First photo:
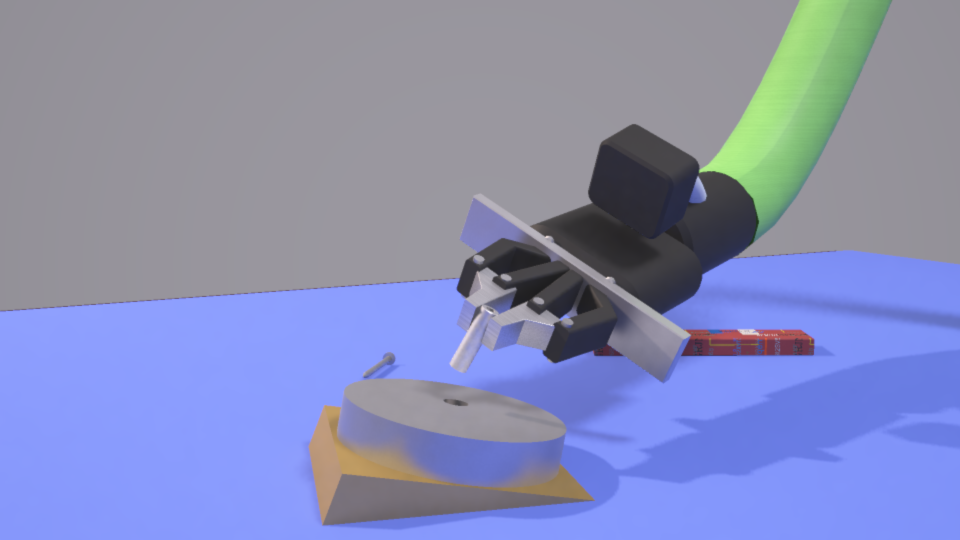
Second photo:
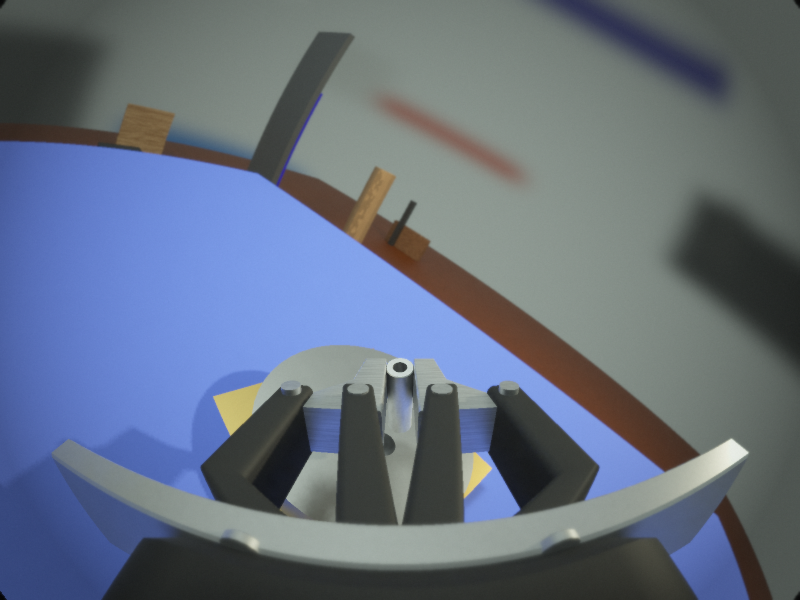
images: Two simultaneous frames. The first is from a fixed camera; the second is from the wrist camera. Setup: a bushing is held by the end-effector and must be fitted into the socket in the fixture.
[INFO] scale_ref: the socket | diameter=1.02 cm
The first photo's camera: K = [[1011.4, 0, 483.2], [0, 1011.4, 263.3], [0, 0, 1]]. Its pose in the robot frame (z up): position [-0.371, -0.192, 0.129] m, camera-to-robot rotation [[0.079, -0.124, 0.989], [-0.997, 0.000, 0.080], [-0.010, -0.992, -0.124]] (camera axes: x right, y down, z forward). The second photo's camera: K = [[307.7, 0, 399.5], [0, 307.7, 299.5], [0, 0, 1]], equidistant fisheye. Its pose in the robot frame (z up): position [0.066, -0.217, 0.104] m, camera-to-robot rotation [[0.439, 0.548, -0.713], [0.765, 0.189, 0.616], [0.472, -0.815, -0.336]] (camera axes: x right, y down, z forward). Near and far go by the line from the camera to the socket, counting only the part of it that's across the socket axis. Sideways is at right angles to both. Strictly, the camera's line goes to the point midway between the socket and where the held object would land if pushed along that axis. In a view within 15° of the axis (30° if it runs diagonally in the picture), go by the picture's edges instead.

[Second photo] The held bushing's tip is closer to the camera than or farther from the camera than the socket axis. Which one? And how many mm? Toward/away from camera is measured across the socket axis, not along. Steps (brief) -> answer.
The second photo: leading end at (399, 423), socket at (382, 443)
The first photo: leading end at (458, 367), socket at (455, 402)
Let g be the gap along the axis, d the offset away from the second photo's camera, and s the offset to the right in the second photo
s ≈ 1.4 mm
In the second photo it looks 8.9 mm out along the axis: 0.58 g + 0.81 d - 0.01 s = 8.9
In the first photo it looks 13.7 mm out along the axis: 0.98 g - 0.12 d + 0.18 s = 13.7
Solving: g = 13.9 mm, d = 1.1 mm
Answer: Farther, 1.1 mm

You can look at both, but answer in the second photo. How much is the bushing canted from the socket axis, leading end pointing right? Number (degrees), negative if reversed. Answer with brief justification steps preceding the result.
Leading end at (399, 423)
20 mm back along its center line: (399, 384)
If it were straight, that would be at (423, 385)
The difference has a component of 20.9 px left
At about 3.46 px/mm, that's 20.9 / 3.46 = 6.0 mm
Its tail end leans asin(6.0 / 20) = 17° that way, so its leading end points right
Answer: 17

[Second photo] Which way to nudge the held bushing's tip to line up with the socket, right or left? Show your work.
Leading end at (399, 423), socket at (382, 443)
Gap along the axis ≈ 13.9 mm
Pushed straight in, it lands at (386, 443)
Its miss has a component of 4.0 px right
Scale that way ≈ 2.75 px/mm
Offset = 4.0 / 2.75 = 1.5 mm
Answer: Left

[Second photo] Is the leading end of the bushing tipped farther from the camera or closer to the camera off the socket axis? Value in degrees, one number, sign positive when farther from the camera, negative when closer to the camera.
11

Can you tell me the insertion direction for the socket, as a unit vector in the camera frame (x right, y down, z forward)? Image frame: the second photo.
[-0.35, 0.80, 0.48]

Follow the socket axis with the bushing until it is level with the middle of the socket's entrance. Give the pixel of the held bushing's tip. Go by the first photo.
(451, 401)

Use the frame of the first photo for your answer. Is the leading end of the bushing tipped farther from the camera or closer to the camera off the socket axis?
Farther
